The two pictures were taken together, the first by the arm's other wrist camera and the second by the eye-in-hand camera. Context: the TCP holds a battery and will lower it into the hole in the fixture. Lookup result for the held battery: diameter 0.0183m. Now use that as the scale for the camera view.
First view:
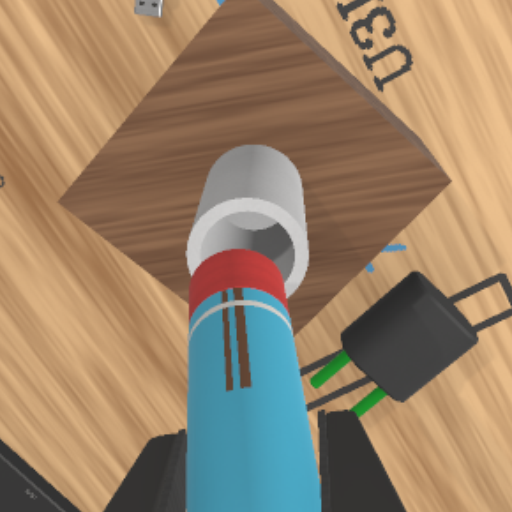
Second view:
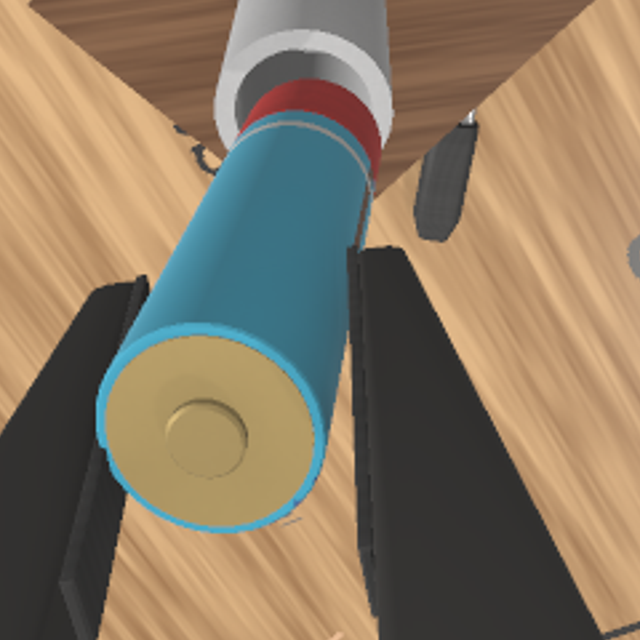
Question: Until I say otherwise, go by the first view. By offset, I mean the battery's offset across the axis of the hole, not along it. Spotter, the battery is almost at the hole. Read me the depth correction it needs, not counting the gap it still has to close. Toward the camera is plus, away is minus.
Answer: +1.9 mm

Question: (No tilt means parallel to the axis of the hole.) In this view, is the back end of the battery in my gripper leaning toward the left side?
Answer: No

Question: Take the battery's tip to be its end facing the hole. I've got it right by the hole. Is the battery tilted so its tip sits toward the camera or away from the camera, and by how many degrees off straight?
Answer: Tip toward the camera, 8°

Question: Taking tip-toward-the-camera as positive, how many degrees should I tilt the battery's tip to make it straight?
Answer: -8 degrees

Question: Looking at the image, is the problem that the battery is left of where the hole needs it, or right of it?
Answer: It's left of it.

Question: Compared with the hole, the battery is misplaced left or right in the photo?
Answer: Left
